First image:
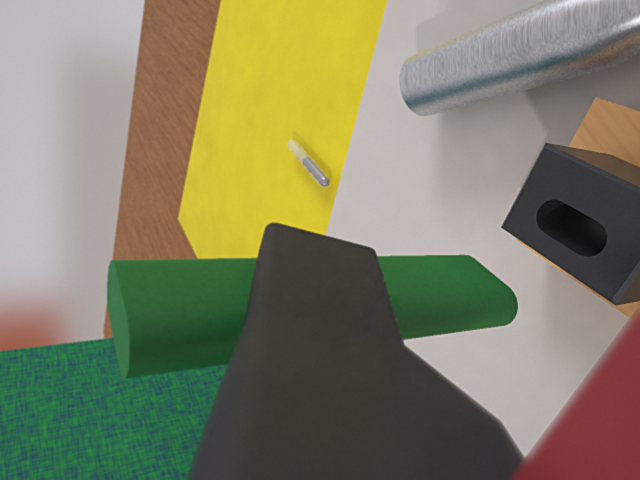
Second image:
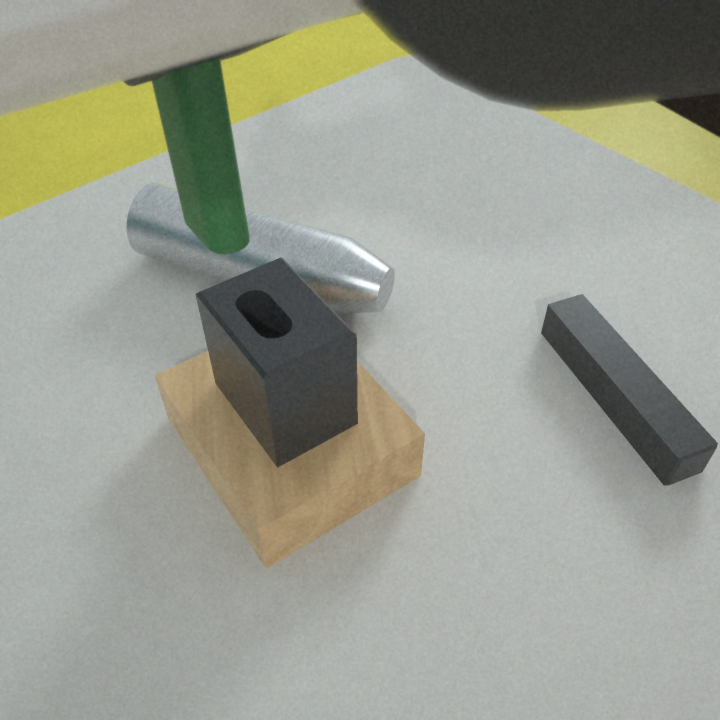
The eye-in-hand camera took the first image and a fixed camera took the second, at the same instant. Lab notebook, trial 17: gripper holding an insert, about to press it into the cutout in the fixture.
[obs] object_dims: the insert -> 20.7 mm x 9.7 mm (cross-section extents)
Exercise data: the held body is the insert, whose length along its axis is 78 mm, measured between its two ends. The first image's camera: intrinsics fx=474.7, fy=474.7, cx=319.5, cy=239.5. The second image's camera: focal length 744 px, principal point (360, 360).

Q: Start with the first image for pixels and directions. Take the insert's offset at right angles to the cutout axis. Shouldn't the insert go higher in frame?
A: Yes
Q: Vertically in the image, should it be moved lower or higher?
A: Higher
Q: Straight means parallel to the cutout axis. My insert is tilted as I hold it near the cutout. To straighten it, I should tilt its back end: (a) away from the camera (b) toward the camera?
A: b
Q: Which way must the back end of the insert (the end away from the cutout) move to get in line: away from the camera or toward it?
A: Toward it
